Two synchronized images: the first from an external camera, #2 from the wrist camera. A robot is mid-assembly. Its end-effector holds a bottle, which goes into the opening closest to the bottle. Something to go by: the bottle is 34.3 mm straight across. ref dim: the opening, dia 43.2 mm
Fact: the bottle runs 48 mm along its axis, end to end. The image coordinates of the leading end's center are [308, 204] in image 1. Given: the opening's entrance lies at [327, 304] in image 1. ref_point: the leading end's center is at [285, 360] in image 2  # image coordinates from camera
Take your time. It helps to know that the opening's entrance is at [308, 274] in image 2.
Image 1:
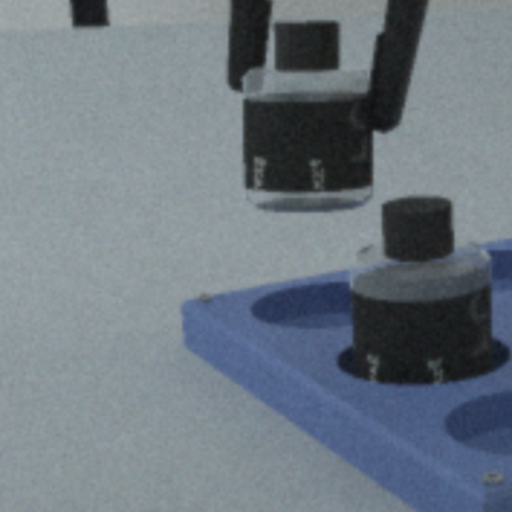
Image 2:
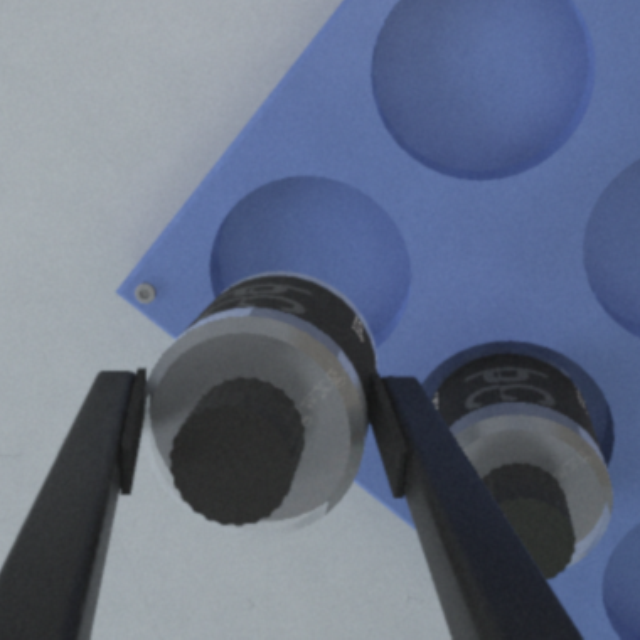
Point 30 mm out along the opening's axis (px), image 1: [321, 197]
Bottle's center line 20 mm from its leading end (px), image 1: [307, 129]
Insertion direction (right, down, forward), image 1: [0.08, 0.94, 0.34]
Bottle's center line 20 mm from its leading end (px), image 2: [266, 397]
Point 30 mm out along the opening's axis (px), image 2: [287, 328]
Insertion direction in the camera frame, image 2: [0.15, -0.24, 0.96]
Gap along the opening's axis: 29.6 mm
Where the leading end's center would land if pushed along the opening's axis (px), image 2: [306, 303]
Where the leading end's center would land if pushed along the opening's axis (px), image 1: [315, 311]
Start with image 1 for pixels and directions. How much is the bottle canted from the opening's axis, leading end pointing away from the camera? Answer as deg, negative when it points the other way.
-6
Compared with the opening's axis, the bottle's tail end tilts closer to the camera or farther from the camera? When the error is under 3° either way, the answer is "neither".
Farther
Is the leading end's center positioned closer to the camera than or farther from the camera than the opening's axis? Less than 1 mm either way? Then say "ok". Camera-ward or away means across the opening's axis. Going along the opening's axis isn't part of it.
Closer
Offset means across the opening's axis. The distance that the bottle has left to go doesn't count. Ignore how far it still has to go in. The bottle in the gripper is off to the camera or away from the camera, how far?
To the camera, 5.6 mm.
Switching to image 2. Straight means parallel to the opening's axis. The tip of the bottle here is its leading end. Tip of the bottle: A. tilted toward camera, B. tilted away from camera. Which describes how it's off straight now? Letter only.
B
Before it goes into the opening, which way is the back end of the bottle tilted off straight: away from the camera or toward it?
The back end is tilted 6° toward the camera.
